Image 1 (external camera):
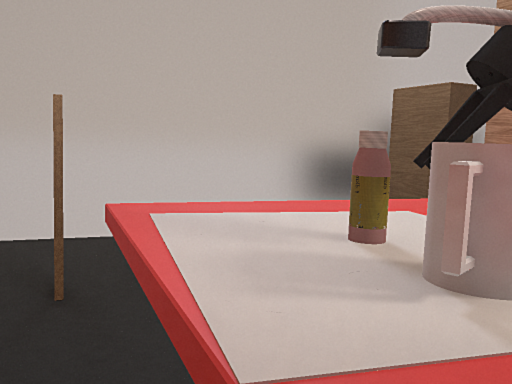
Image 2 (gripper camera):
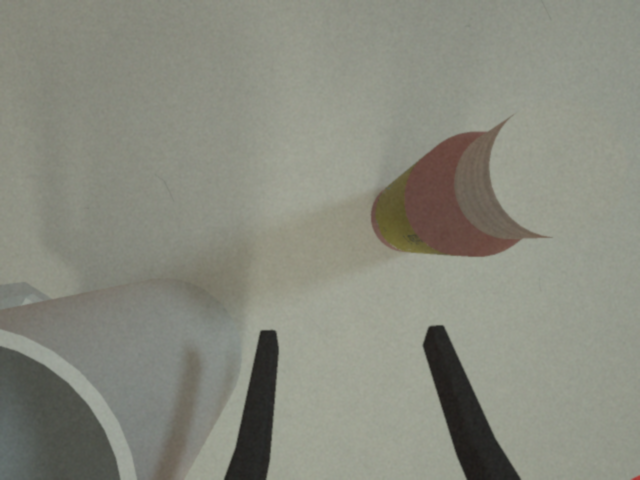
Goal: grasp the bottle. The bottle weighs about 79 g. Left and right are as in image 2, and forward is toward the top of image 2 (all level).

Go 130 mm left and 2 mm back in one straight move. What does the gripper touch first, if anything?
The mug
